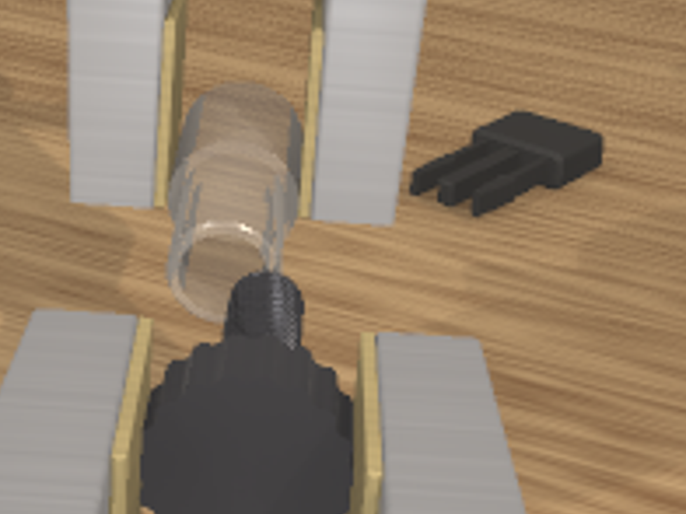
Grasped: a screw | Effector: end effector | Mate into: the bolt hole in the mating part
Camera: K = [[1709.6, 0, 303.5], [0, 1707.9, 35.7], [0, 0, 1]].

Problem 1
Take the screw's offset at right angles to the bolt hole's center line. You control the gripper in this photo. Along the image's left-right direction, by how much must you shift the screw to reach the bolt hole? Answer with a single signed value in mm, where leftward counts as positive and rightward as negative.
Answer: +4.8 mm

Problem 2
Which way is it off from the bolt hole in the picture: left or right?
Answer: Right

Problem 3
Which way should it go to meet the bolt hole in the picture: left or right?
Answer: Left

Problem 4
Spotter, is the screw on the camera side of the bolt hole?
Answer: No

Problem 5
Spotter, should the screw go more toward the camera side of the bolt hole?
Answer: Yes

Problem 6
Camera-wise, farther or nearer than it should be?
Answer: Farther
